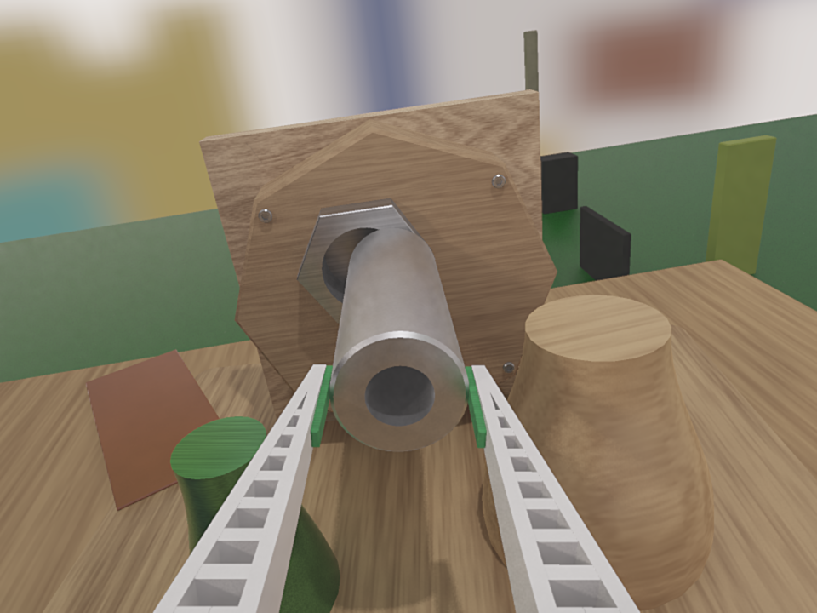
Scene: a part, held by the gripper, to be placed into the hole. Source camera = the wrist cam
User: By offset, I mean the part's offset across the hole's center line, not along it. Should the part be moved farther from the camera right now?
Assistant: No
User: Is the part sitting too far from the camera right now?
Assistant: Yes
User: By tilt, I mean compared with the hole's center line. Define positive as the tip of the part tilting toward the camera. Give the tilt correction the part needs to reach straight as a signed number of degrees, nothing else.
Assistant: 2
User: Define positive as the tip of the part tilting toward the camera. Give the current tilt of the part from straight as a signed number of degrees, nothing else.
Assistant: -2
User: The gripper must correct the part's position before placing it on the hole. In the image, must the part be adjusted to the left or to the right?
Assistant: To the left
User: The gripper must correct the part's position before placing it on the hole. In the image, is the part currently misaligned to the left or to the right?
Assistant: To the right
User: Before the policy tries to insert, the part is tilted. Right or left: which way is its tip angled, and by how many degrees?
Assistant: Right, 2 degrees
